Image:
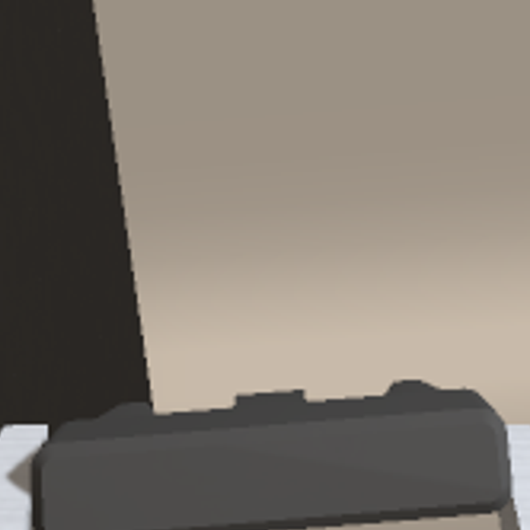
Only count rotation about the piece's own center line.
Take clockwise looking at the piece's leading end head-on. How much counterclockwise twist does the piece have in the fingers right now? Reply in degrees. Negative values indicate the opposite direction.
-5
